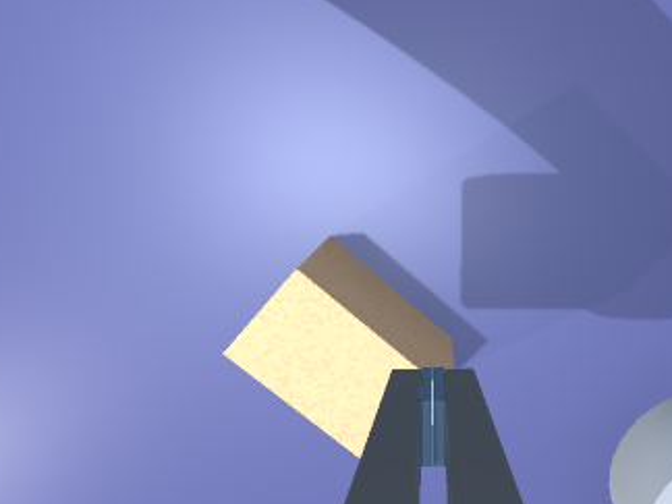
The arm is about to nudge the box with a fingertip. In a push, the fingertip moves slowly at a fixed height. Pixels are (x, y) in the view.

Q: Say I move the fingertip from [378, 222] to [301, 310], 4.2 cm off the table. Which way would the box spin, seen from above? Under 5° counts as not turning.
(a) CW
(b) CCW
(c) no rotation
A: b
